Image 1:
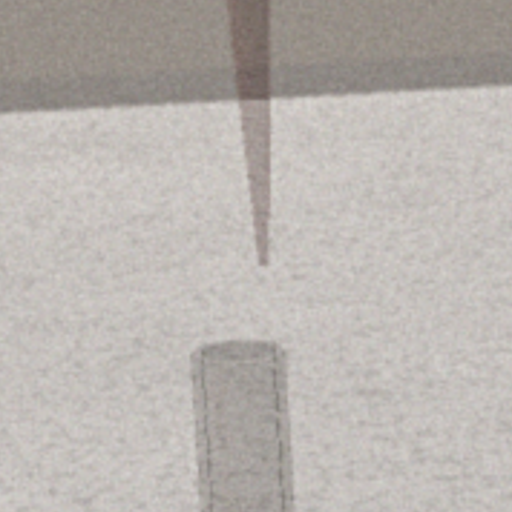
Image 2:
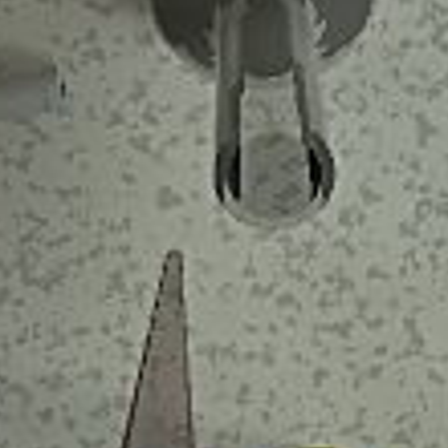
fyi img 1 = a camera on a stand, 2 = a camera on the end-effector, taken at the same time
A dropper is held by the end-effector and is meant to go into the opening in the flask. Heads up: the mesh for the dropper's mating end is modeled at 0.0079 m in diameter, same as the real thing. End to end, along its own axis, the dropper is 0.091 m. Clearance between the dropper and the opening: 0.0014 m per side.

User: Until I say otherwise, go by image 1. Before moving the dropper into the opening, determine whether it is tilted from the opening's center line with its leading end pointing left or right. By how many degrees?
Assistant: 0.0 deg
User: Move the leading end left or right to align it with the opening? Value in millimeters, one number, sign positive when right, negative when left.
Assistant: -4.5
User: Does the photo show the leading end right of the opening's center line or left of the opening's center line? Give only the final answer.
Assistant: right
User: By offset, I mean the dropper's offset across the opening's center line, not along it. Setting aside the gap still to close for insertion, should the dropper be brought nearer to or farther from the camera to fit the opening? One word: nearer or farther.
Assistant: farther
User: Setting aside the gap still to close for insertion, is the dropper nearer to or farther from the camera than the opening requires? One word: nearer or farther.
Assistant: nearer
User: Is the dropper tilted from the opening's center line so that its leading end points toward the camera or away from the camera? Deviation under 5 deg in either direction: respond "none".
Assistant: none
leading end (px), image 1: [264, 264]
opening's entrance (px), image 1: [237, 351]
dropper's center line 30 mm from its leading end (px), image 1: [251, 58]
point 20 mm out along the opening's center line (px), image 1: [229, 219]
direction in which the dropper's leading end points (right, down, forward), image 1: [0.07, 0.98, 0.20]
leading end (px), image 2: [174, 255]
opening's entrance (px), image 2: [274, 176]
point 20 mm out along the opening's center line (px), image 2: [278, 250]
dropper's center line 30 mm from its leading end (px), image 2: [162, 397]
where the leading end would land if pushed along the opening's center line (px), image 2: [178, 198]
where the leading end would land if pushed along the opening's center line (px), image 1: [270, 369]
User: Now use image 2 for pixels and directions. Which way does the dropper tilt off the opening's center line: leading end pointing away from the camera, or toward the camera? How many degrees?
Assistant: 0.0 deg
